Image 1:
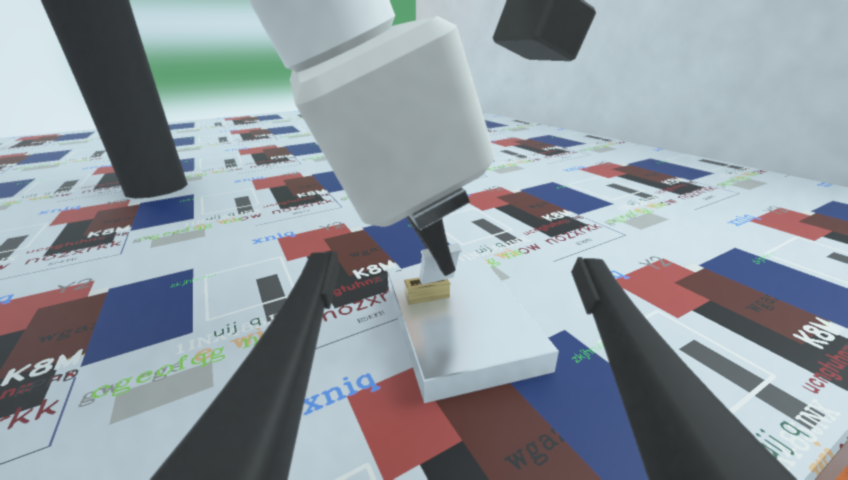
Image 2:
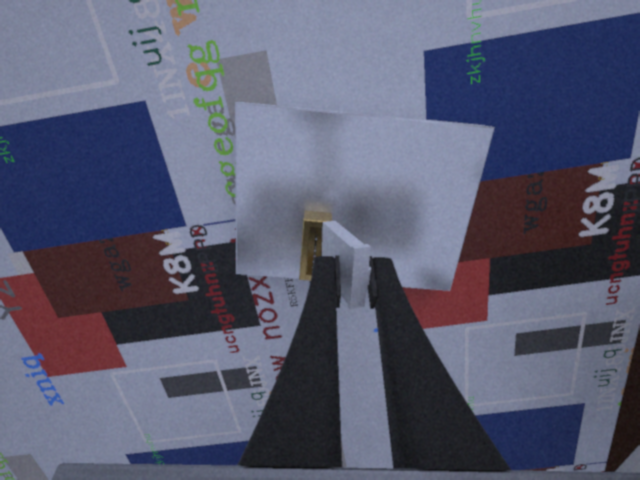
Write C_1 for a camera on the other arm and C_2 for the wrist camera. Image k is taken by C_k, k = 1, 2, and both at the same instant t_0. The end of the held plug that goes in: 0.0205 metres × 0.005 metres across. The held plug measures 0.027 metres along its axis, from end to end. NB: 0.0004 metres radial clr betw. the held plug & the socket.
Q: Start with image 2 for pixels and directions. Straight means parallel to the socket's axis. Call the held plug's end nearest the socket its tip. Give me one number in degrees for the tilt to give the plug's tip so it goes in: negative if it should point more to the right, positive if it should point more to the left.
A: -21°
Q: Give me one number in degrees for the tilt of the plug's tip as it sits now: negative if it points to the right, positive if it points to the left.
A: +21°
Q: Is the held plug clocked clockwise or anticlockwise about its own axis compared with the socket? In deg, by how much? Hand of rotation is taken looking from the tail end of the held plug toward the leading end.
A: Anticlockwise, 4 degrees
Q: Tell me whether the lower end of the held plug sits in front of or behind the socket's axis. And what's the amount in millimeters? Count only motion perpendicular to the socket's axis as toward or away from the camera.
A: In front, 4.3 mm
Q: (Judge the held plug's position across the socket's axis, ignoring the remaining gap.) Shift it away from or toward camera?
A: Away
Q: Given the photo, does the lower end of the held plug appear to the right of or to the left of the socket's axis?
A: Right
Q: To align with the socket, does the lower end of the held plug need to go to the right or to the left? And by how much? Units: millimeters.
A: Left, 5.0 mm
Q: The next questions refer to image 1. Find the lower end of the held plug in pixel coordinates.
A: [436, 278]
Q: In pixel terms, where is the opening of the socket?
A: [426, 280]
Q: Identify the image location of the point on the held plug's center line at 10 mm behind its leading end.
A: [438, 268]
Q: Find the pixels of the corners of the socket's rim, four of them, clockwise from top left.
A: [409, 281], [441, 275], [444, 280], [411, 286]
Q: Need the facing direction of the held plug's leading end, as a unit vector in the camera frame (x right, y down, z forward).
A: [-0.08, 0.67, 0.74]
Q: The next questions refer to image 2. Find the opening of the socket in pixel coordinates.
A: [315, 252]
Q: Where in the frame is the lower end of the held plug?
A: [327, 246]
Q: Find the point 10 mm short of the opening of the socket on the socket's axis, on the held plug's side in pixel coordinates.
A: [314, 263]
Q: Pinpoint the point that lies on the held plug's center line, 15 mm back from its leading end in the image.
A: [344, 263]
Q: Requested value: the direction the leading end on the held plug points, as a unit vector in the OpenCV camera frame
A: [-0.37, -0.38, 0.85]
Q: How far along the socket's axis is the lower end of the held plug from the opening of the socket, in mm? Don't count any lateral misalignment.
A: 4.0 mm
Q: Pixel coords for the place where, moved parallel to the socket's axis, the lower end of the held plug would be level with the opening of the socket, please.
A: [327, 242]
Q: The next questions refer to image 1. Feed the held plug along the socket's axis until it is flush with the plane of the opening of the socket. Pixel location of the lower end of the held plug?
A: [436, 283]
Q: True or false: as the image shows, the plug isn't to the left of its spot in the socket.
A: True
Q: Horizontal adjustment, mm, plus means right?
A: -5.9 mm
